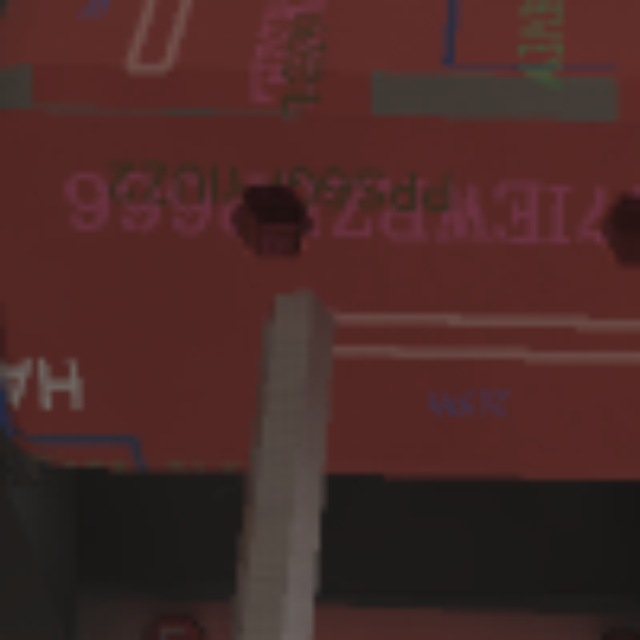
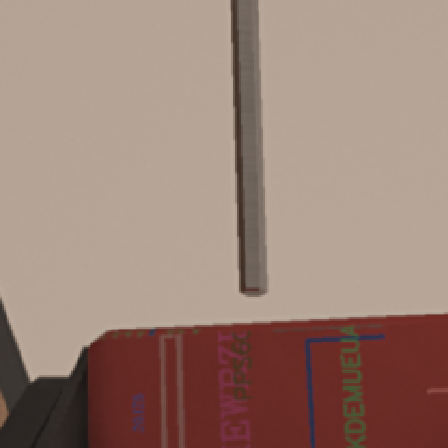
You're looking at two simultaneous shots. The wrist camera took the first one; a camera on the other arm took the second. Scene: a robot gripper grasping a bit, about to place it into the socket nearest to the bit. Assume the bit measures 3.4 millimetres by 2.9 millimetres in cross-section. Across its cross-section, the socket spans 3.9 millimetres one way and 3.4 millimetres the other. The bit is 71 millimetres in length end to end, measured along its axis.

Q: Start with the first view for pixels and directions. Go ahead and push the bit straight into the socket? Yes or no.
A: No. Swing the bit's back end 2.3° left and 4.8° to the near side, pivoting on its tip. Turn it 6.4° clockwise, as seen from its back end. Shift the bit 2.2 mm left and 1.2 mm to the near side. Then slide it straight in.
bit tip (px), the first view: [300, 319]
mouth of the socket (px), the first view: [270, 222]
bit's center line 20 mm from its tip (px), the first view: [278, 560]
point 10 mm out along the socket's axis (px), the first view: [253, 309]
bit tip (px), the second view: [253, 293]
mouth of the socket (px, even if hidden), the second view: [242, 356]
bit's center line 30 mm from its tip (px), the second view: [246, 53]
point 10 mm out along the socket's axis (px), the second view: [239, 277]
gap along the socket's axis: 7.2 mm
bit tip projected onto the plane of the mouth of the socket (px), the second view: [256, 351]
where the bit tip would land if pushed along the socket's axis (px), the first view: [310, 257]
